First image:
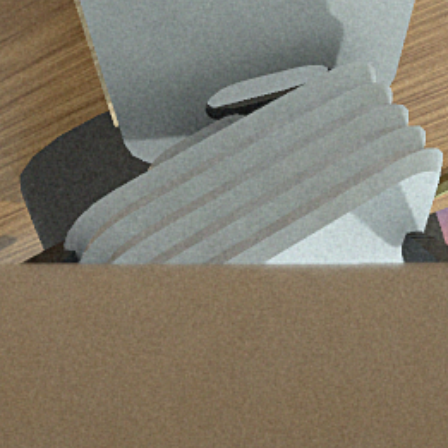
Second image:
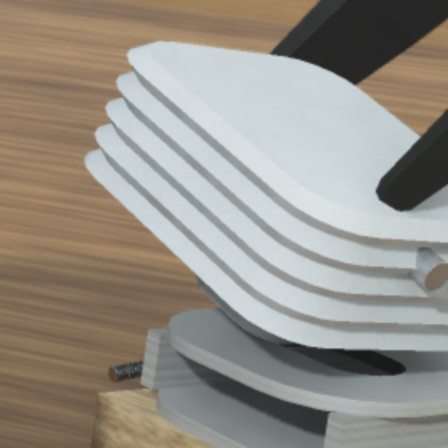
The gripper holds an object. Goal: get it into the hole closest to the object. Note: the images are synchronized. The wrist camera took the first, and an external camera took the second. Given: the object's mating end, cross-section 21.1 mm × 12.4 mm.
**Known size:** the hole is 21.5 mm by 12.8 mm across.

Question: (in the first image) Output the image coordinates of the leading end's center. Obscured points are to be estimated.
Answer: (198, 150)

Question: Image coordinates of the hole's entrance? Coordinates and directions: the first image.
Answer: (270, 93)

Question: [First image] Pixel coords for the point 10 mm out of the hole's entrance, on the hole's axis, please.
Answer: (287, 146)

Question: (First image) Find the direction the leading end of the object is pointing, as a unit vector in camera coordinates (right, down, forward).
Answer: [-0.53, -0.77, 0.37]

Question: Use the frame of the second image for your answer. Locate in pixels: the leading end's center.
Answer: (248, 308)

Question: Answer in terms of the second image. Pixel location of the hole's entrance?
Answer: (340, 353)

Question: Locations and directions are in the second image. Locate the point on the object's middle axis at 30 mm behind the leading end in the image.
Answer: (325, 135)

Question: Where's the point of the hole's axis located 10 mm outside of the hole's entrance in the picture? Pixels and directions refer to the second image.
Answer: (350, 288)

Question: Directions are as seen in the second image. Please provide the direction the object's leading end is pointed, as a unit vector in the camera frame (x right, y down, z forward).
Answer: [-0.37, 0.87, 0.33]

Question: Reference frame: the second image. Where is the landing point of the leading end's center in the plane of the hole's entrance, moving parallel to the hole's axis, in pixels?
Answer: (245, 330)

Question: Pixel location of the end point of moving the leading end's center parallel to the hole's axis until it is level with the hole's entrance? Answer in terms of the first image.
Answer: (193, 132)

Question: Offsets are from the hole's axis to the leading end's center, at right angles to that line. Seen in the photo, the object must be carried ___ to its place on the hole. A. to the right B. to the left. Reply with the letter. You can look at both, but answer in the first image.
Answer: A

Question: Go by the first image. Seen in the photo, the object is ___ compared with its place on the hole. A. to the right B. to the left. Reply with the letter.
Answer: B

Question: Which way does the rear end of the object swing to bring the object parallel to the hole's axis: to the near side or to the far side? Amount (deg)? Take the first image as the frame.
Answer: Far side, 3.1°

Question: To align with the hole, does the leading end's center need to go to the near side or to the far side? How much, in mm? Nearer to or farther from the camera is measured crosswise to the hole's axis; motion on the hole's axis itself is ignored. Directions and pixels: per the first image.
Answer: Near side, 5.7 mm

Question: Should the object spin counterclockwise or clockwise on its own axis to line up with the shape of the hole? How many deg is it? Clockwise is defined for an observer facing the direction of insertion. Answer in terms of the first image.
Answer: 0.0°

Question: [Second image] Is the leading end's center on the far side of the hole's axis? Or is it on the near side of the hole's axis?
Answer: Far side

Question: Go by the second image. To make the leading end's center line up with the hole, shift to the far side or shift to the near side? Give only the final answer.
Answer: Near side

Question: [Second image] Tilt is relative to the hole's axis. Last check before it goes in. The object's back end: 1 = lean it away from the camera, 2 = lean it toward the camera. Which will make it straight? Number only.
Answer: 1
